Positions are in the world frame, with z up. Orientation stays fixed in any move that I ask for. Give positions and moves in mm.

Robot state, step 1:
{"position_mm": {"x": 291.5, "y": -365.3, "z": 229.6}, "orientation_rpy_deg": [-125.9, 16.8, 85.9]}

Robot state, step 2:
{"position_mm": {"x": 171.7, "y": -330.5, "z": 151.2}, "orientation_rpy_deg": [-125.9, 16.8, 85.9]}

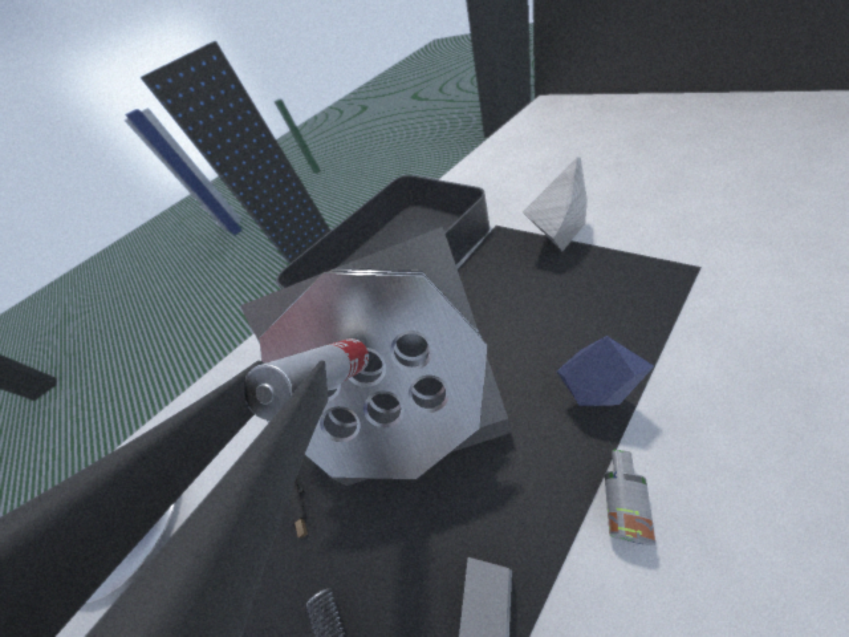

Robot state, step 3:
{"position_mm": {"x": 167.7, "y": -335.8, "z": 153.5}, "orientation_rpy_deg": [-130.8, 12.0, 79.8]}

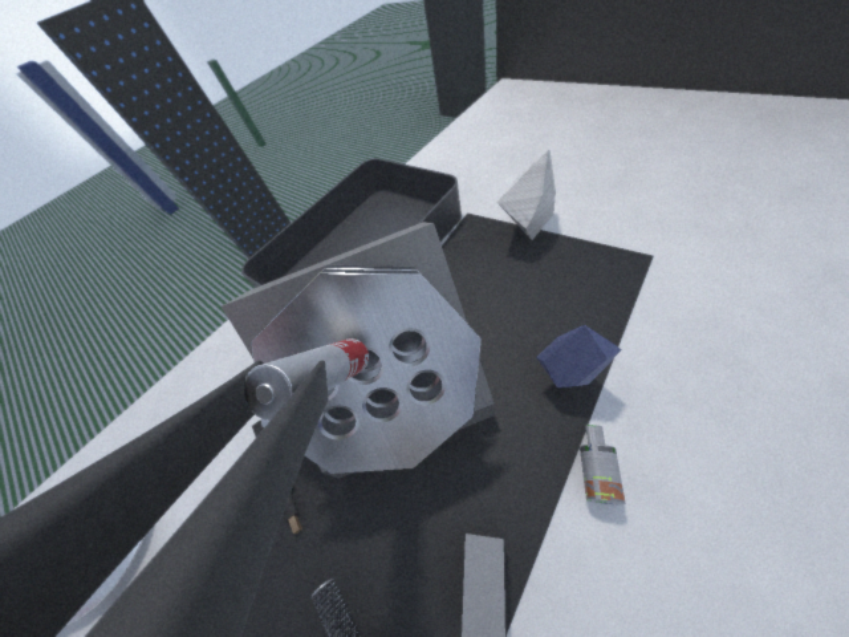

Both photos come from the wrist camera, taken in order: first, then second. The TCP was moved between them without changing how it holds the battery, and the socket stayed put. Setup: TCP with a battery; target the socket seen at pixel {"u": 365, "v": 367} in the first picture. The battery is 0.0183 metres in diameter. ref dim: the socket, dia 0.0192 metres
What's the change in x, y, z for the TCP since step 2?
{"x": -4.0, "y": -5.3, "z": 2.3}
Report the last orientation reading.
[-130.8, 12.0, 79.8]
